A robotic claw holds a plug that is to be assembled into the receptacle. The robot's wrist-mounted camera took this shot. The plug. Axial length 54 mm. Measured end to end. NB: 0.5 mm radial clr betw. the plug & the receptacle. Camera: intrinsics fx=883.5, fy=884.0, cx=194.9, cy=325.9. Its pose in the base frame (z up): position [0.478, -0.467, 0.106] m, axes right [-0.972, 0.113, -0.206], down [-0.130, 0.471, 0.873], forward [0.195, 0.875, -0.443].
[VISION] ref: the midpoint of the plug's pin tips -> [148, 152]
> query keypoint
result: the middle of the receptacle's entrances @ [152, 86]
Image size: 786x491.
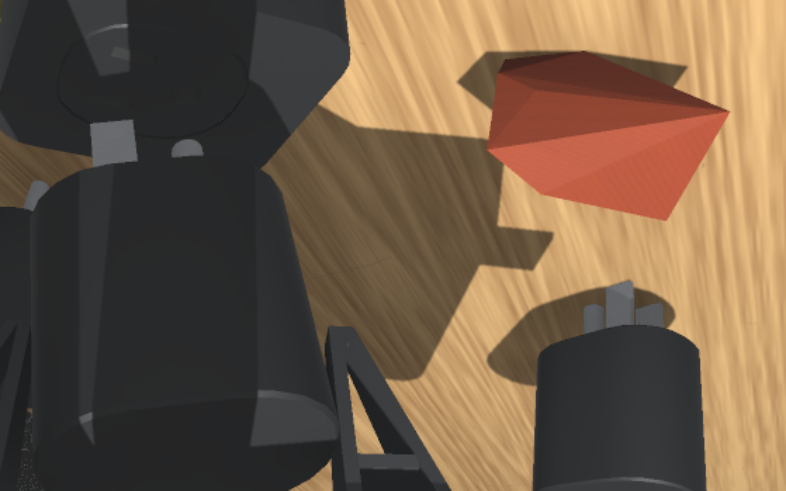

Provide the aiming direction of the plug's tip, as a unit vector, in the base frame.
[0.33, 0.12, -0.93]
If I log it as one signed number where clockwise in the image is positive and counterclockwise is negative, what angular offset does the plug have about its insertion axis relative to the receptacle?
-22°
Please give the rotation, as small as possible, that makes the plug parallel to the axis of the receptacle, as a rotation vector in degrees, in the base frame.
[-13, 7, -4]
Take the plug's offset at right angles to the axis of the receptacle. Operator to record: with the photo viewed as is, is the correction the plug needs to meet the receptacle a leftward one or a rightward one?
Rightward
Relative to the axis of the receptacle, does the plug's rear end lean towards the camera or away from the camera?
Towards
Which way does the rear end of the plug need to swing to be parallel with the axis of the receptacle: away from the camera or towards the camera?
Away
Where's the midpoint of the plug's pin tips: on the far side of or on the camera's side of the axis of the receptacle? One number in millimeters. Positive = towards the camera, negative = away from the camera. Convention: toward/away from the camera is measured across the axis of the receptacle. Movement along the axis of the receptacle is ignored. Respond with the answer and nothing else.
5
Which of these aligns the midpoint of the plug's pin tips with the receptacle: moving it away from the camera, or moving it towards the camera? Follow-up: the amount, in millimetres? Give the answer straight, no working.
Away, 5 mm
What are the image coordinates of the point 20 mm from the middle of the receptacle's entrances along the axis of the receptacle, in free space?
[153, 192]
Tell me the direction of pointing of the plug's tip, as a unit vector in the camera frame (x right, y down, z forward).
[-0.12, -0.80, 0.59]
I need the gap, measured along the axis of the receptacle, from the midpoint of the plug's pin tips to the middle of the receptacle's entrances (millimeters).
16 mm
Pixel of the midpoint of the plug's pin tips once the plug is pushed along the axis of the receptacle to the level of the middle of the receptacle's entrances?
[148, 69]
